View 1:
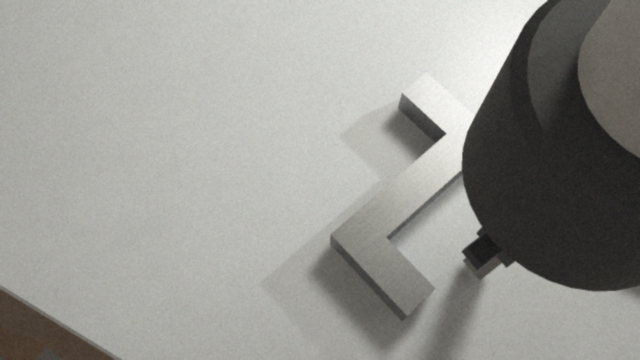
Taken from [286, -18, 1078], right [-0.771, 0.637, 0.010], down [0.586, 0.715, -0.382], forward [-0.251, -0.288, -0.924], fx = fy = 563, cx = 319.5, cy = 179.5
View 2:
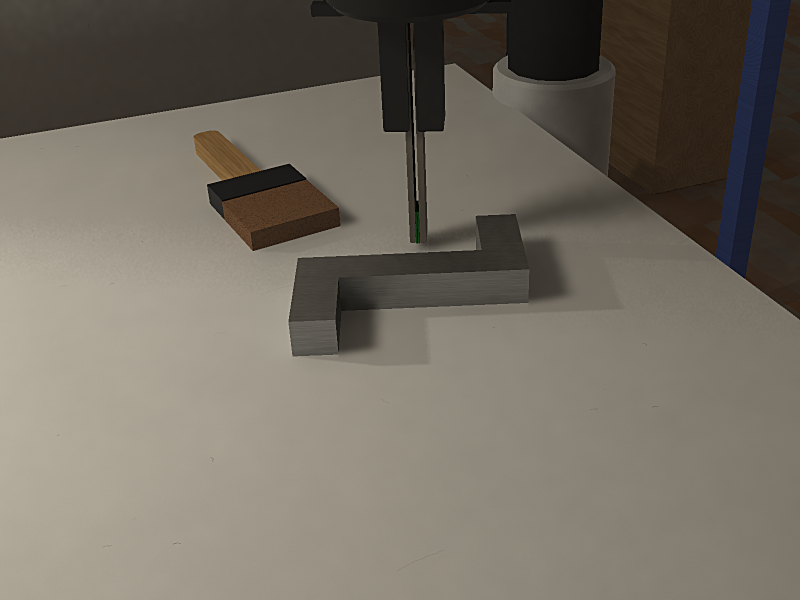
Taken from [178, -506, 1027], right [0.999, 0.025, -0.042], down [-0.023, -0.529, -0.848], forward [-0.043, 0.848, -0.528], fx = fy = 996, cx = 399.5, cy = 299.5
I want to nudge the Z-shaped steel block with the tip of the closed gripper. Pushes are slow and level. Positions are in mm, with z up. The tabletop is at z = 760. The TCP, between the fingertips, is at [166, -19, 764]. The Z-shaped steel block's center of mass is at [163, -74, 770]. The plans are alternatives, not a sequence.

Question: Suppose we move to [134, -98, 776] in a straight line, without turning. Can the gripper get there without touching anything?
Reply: No

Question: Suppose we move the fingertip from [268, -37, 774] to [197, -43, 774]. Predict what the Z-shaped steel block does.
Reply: It slides, and turns counterclockwise by about 5° (seen from above).

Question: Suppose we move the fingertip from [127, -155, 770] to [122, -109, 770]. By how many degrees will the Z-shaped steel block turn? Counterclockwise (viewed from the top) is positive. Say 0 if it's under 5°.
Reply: -11

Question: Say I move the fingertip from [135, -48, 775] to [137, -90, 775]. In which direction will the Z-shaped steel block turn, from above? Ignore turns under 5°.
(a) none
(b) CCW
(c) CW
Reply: b

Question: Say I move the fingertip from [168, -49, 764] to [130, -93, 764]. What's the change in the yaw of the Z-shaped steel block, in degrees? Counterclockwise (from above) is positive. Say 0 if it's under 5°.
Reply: 14

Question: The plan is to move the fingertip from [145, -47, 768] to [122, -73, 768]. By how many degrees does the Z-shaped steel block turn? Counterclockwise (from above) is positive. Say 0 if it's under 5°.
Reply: 11

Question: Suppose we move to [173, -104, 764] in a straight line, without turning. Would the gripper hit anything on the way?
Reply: Yes

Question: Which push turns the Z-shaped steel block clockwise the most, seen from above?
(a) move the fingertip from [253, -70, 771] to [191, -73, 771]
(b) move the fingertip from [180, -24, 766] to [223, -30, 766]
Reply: (b)

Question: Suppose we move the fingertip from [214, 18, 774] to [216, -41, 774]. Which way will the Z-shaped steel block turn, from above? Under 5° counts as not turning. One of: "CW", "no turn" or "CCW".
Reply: CW

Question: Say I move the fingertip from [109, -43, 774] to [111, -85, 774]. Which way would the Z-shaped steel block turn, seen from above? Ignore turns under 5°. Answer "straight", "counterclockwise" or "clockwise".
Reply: counterclockwise

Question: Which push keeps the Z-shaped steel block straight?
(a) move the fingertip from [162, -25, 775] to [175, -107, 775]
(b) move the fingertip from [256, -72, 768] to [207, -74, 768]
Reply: (b)
